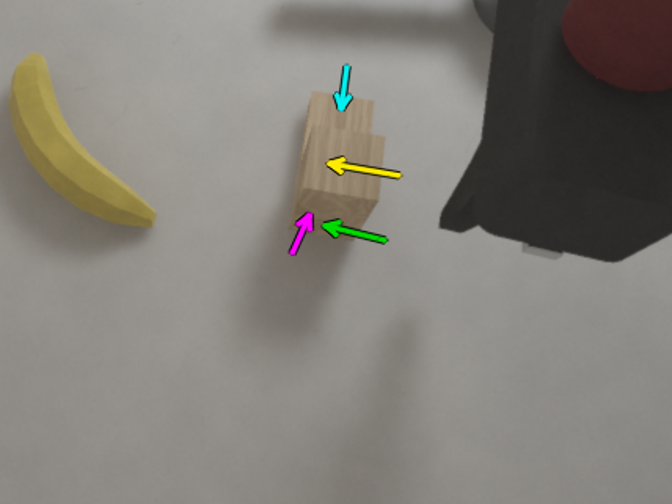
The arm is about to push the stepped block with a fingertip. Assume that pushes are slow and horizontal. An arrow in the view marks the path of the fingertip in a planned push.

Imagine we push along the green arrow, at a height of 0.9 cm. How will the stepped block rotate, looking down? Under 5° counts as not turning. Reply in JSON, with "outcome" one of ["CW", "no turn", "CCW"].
{"outcome": "CW"}
